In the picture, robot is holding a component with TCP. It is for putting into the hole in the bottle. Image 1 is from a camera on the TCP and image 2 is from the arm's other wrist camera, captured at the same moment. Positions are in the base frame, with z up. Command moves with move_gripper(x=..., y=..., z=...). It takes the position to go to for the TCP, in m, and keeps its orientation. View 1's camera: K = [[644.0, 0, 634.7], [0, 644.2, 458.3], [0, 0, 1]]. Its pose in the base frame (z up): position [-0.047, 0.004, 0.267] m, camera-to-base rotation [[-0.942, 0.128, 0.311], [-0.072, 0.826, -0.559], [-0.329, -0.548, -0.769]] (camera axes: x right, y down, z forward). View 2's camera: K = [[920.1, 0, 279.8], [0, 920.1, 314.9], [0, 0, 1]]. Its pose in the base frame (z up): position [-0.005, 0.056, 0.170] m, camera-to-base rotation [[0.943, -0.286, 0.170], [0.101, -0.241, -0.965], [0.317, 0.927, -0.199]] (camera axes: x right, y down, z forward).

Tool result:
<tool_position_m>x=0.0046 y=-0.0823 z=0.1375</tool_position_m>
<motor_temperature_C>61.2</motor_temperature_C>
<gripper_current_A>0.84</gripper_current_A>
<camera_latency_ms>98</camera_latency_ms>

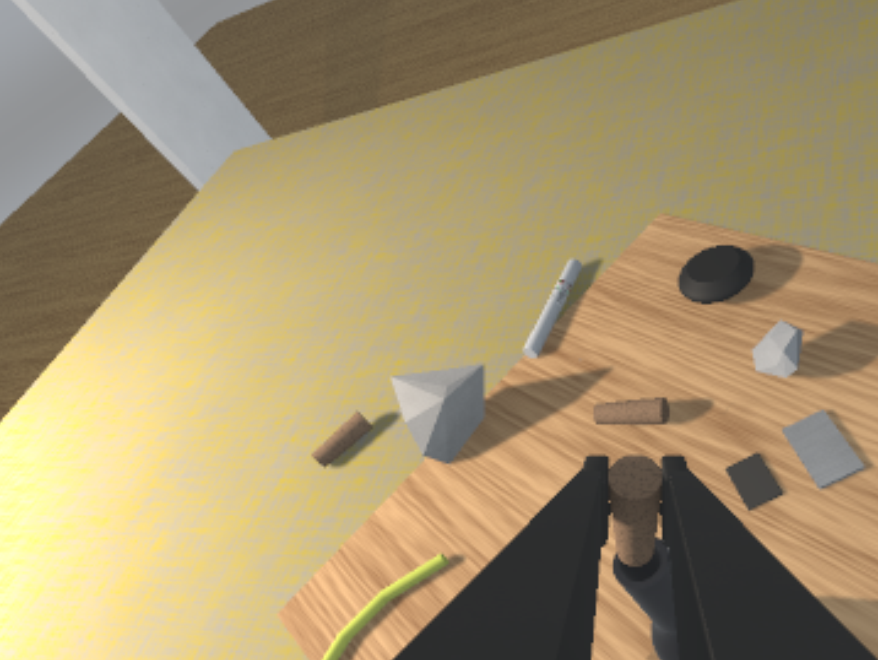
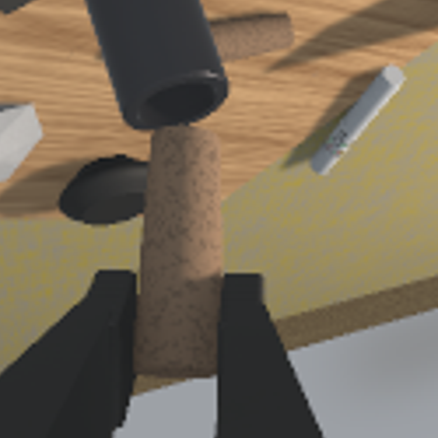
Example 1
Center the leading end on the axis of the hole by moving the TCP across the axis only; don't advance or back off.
move_gripper(x=0.0049, y=-0.0814, z=0.1375)
